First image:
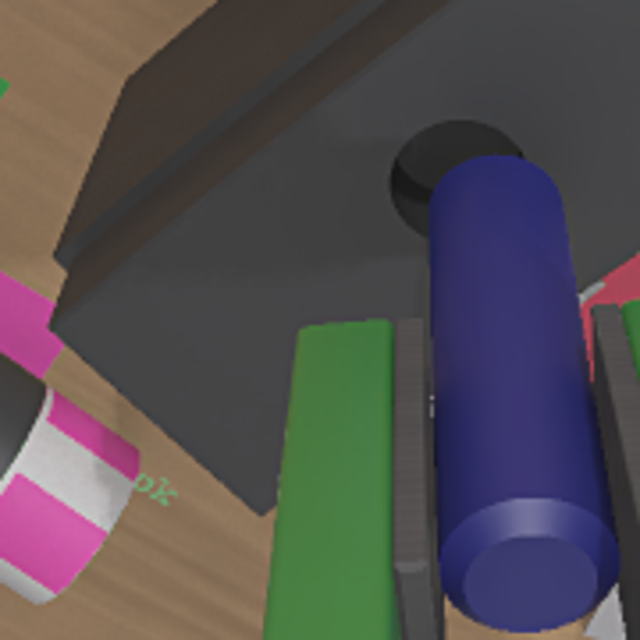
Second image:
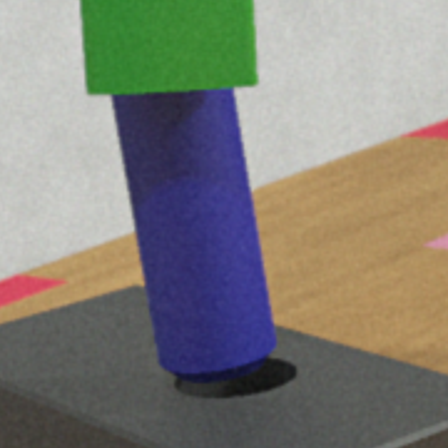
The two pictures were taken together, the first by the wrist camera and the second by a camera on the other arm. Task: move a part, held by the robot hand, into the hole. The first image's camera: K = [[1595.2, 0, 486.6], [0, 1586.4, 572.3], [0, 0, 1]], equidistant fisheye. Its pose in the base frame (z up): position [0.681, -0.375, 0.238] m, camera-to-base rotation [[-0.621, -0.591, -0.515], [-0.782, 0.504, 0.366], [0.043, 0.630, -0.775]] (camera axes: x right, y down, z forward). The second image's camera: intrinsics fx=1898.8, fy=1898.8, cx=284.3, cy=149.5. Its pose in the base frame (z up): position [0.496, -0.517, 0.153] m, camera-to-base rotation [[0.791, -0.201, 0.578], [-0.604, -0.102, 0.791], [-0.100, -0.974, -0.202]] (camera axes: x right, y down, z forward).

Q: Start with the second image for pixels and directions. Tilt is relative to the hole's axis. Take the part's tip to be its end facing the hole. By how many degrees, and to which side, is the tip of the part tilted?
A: 3° to the right
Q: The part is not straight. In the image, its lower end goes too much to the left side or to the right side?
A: right
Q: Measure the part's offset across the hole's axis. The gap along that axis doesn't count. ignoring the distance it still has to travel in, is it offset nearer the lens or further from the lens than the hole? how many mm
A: nearer the lens, 4 mm
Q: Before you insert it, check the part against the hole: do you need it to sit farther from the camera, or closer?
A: Farther
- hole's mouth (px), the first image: [459, 183]
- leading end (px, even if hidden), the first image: [495, 205]
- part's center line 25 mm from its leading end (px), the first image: [507, 332]
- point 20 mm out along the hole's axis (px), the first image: [465, 269]
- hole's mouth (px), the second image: [235, 376]
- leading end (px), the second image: [220, 367]
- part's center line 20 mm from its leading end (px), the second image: [192, 208]
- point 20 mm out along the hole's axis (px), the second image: [218, 219]
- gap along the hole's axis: 3 mm
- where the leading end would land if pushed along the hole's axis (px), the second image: [222, 387]
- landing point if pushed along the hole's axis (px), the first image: [494, 194]
